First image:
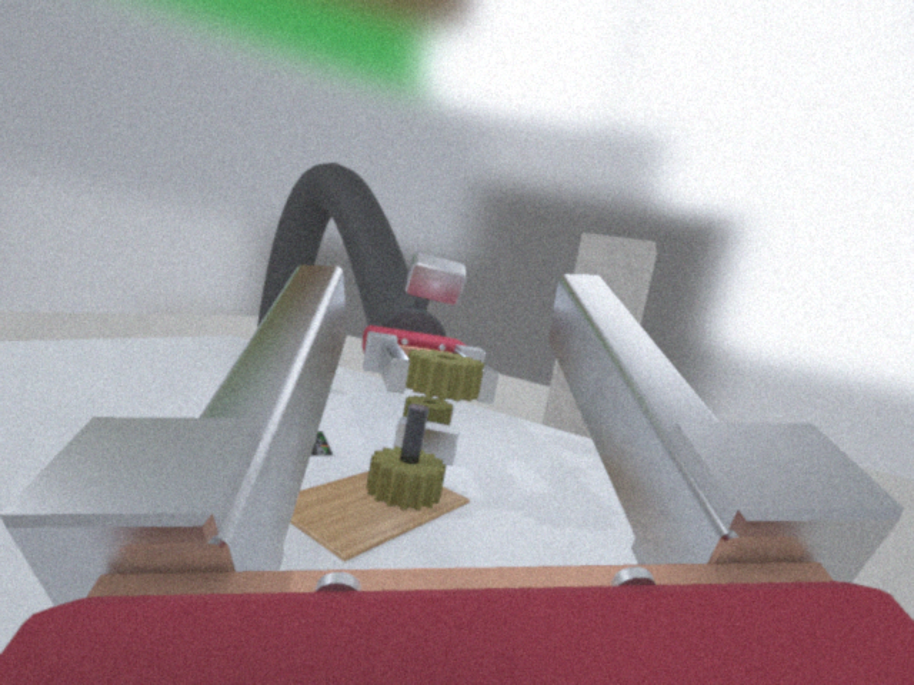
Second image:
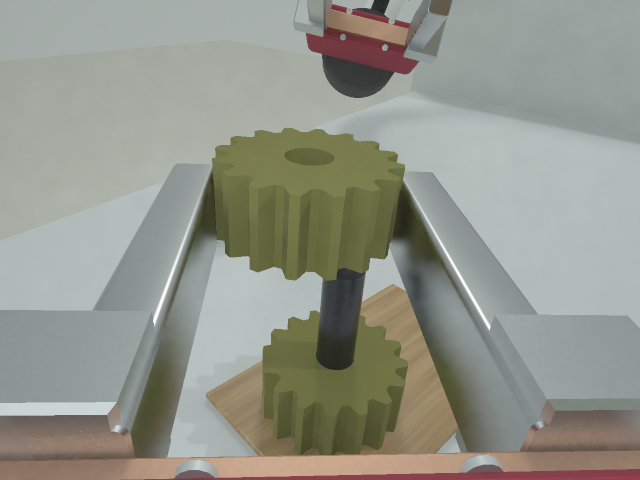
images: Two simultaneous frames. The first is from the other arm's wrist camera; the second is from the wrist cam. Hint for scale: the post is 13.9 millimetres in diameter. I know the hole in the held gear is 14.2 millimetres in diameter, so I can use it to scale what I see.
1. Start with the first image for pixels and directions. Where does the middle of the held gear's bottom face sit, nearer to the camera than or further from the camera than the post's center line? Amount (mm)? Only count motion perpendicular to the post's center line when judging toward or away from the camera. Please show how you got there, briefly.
The first image: leading end at [441, 390], post at [418, 407]
The second image: leading end at [304, 230], post at [344, 267]
Let g be the gap along the axis, d the offset away from the first image's camera, and s the offset to the right in the first image
s ≈ 13.3 mm
In the first image it looks 14.0 mm out along the axis: 0.97 g + 0.26 d - 0.01 s = 14.0
In the second image it looks 9.8 mm out along the axis: 0.84 g - 0.55 d + 0.03 s = 9.8
Solving: g = 13.6 mm, d = 3.7 mm
So: 3.7 mm further
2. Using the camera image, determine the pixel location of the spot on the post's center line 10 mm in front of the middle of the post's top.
[421, 393]
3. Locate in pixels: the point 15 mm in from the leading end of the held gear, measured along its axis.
[445, 369]
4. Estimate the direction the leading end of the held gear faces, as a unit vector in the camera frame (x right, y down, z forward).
[-0.18, 0.98, 0.12]
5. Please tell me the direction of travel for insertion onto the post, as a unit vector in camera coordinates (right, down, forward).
[-0.18, 0.98, 0.12]
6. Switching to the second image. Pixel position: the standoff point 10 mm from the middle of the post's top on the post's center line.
[347, 240]
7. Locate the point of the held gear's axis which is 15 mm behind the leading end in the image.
[307, 185]
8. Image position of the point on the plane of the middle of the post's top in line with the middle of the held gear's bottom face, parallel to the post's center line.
[302, 267]
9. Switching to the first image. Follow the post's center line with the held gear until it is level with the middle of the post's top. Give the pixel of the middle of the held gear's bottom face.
[437, 409]
